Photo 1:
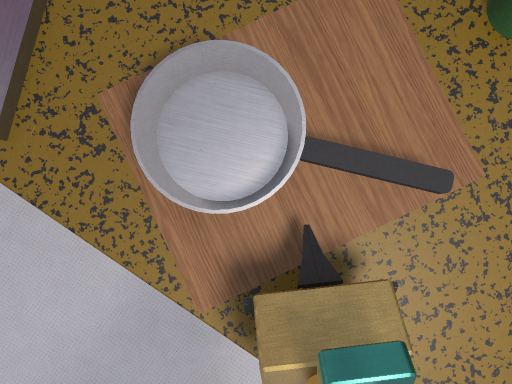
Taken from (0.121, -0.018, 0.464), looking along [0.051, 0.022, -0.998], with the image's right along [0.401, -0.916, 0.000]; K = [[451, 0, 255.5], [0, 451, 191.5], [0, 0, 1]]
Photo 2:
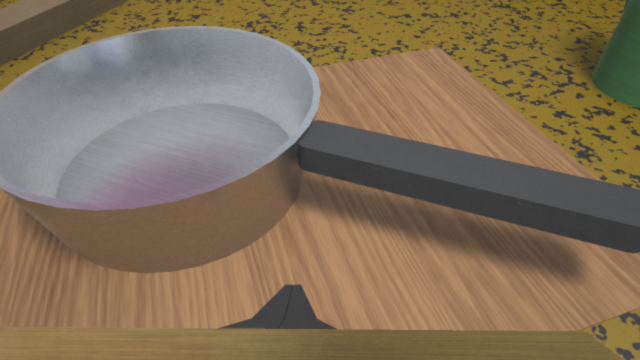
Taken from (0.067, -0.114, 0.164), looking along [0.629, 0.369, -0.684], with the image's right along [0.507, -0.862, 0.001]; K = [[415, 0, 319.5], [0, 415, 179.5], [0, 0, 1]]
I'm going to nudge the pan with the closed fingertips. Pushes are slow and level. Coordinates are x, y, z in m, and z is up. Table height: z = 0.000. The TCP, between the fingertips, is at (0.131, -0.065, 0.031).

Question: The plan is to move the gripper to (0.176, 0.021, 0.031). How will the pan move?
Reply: It slides along with almost no turn.
